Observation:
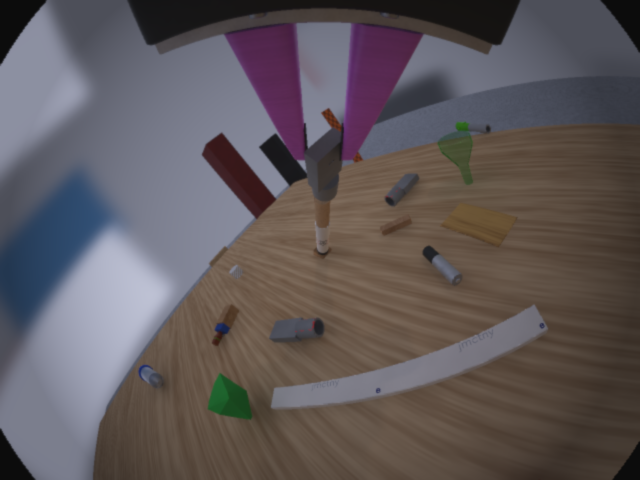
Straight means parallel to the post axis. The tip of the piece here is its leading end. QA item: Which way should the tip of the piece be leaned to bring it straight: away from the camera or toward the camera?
The tip should be leaned 9° toward the camera.

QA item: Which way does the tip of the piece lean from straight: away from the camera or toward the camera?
The tip leans 9° away from the camera.

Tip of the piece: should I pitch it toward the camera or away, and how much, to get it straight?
Toward, 9°

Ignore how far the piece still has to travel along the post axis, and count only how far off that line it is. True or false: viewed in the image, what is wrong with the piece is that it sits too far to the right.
True

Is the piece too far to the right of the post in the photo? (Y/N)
Y

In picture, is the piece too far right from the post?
Yes

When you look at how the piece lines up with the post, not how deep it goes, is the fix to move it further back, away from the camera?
Yes

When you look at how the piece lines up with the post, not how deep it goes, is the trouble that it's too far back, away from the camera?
No
